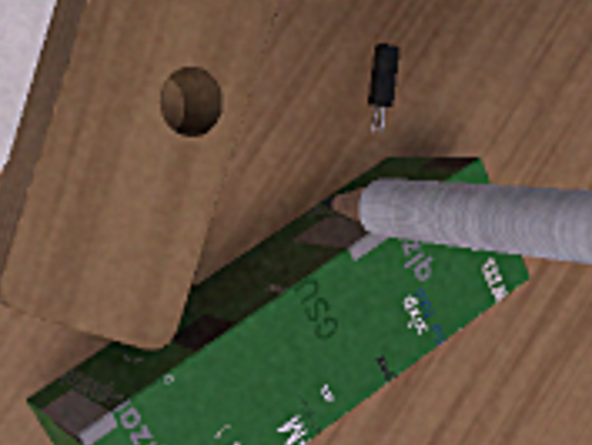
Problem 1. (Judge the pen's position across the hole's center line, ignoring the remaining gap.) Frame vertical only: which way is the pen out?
Toward the bottom

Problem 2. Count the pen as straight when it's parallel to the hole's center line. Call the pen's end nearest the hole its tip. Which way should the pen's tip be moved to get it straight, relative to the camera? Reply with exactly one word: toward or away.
away

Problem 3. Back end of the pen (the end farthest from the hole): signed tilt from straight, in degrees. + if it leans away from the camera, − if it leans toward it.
2°

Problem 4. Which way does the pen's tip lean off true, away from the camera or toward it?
Toward

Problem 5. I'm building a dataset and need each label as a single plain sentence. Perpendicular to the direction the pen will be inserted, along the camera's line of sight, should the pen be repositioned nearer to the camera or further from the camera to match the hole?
It should be repositioned further from the camera.
